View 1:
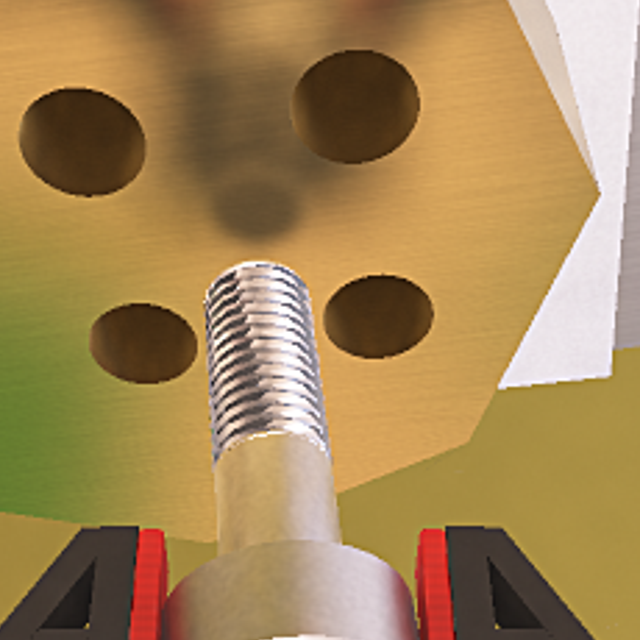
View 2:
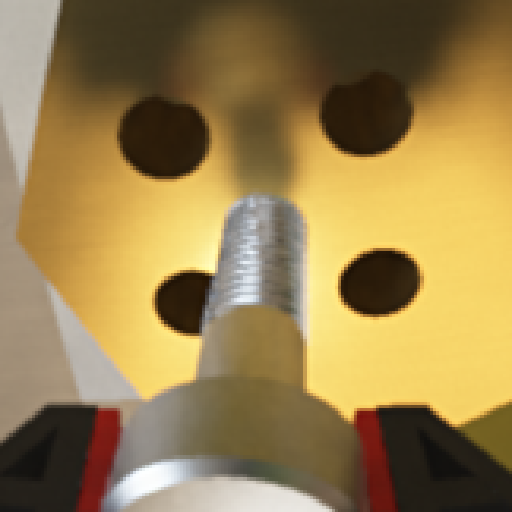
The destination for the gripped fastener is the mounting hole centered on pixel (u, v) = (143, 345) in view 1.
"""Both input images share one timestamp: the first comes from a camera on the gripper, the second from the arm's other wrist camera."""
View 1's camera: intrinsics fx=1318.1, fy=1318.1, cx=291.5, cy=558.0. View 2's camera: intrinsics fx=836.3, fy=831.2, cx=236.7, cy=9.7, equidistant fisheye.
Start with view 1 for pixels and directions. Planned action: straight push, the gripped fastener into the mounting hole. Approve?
No. Tilt the gripped fastener's back end 3 degrees left, pivoting on its leading end. Shift the gripped fastener 12.9 mm left and 14.8 mm away from the camera. Then slide it straight in.
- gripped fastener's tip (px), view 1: (256,300)
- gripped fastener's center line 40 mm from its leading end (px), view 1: (283,584)
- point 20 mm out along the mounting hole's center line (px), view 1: (134,467)
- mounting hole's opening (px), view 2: (367,115)
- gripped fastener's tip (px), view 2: (265,227)
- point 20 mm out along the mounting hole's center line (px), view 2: (388,177)
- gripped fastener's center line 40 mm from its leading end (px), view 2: (244,432)
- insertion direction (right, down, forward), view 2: [0.02, -0.26, 0.97]
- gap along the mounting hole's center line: 7.8 mm
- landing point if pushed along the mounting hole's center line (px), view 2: (265,201)
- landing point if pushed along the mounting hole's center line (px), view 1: (256,254)
